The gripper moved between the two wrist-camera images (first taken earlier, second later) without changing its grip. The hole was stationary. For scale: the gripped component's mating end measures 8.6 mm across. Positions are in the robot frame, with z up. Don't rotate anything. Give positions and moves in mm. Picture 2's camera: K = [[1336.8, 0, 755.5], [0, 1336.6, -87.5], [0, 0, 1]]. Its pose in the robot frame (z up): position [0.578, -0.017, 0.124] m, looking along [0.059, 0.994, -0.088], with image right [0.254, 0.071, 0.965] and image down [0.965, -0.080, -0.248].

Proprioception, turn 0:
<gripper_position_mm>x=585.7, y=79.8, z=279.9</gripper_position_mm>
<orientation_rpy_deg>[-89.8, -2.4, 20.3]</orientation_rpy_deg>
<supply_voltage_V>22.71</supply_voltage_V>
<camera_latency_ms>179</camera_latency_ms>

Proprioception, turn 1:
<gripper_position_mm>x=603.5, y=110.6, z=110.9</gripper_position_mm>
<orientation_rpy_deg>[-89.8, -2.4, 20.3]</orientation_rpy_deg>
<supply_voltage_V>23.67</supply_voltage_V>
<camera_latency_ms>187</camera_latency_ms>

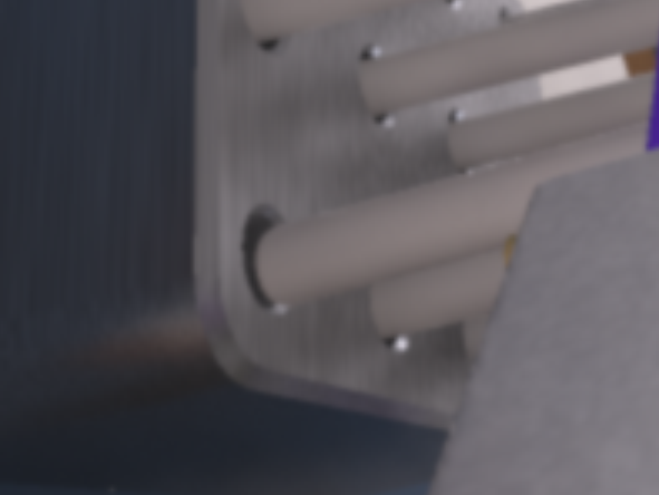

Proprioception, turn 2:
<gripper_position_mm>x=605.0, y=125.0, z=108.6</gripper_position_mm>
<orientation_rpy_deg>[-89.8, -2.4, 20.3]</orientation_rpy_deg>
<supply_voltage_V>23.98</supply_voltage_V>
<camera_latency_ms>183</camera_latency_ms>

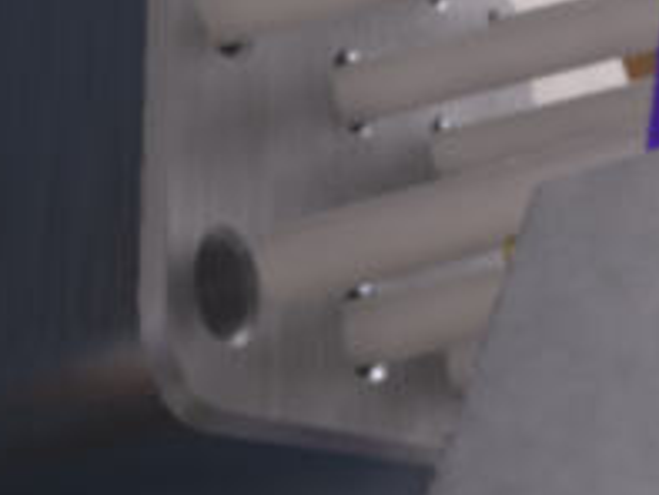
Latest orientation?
[-89.8, -2.4, 20.3]
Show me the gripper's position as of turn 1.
x=603.5, y=110.6, z=110.9
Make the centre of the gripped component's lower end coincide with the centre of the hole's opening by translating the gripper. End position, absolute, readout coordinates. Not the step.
x=605.3, y=123.9, z=103.5
